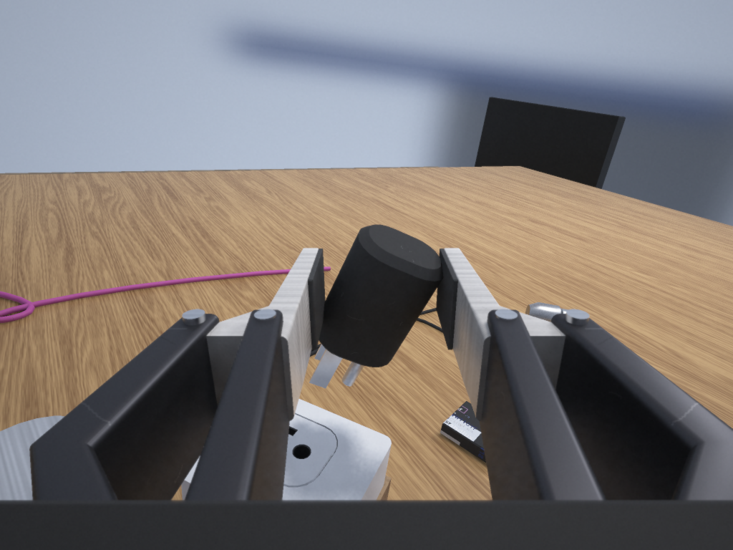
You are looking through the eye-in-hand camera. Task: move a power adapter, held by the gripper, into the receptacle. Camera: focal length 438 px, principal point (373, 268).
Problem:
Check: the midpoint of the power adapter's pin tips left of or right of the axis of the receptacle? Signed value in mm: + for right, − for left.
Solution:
14.3
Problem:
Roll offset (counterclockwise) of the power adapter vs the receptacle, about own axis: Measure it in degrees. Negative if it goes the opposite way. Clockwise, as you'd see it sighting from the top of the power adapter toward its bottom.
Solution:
24
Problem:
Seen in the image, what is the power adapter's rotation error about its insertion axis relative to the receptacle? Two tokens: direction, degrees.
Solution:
anticlockwise 24
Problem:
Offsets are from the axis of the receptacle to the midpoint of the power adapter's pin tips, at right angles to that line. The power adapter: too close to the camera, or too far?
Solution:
Too far
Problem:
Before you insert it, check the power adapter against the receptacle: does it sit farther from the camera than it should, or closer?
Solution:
Farther
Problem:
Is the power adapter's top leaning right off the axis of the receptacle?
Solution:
Yes
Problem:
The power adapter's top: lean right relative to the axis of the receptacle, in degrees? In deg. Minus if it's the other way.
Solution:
17
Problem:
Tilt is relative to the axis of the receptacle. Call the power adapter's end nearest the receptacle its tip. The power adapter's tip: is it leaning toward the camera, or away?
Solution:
away
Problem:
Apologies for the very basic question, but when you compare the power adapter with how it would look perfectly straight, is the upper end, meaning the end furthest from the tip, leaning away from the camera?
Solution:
No
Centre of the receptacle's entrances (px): (288, 445)
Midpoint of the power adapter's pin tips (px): (332, 376)
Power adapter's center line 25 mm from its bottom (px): (359, 328)
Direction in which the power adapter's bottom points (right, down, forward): [-0.42, 0.78, 0.46]
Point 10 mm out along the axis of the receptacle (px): (289, 424)
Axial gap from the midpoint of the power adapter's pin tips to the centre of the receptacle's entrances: 23.8 mm
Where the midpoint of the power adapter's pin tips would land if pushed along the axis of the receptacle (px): (327, 425)
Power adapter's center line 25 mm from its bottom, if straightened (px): (338, 319)
